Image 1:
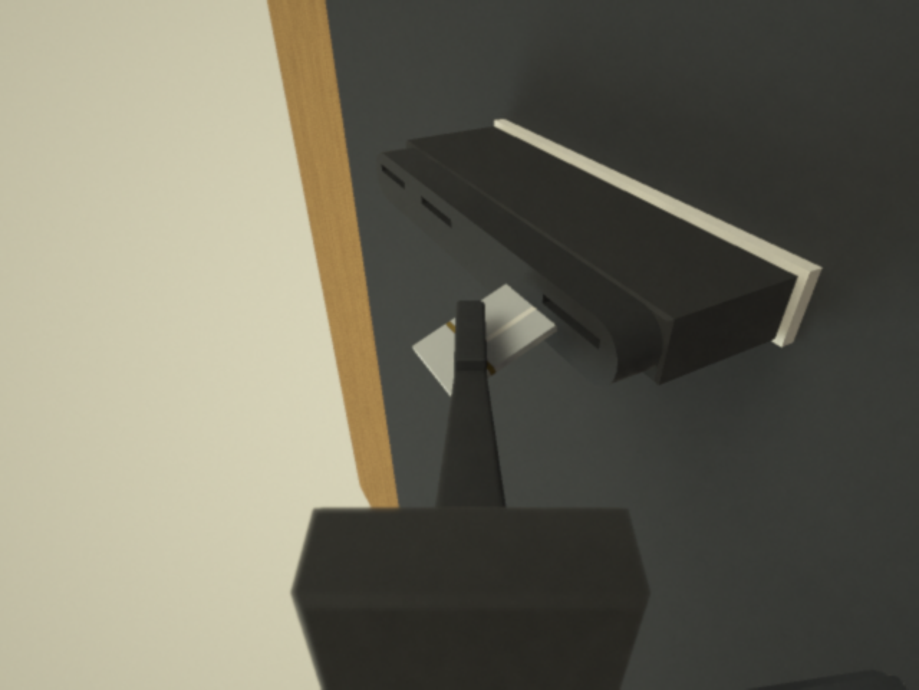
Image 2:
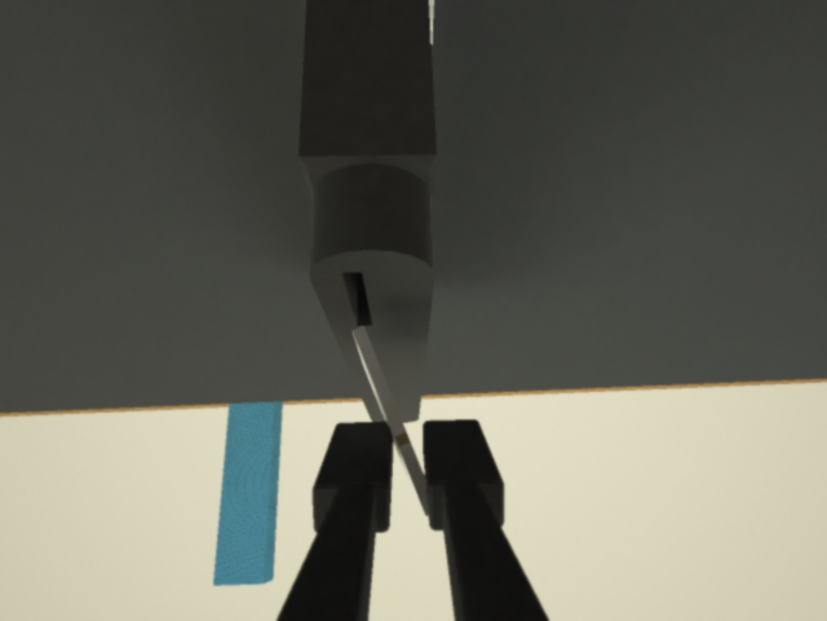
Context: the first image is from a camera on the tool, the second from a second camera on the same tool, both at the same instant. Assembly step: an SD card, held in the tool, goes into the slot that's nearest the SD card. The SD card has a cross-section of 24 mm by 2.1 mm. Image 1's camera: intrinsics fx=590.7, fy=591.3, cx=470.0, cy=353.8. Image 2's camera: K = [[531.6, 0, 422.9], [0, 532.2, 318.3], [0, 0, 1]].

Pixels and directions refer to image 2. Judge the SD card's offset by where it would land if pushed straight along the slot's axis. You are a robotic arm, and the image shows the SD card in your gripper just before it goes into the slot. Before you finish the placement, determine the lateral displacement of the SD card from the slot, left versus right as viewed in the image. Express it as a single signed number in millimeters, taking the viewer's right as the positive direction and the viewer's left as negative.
+0.8 mm
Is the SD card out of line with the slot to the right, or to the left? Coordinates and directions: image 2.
right
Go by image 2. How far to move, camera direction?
10.6 mm toward the camera.
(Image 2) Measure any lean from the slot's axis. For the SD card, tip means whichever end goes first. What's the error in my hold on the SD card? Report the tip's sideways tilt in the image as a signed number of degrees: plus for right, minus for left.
-21°
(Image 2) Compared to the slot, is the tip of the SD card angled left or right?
Left.
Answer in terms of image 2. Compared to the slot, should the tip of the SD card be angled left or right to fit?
Right.
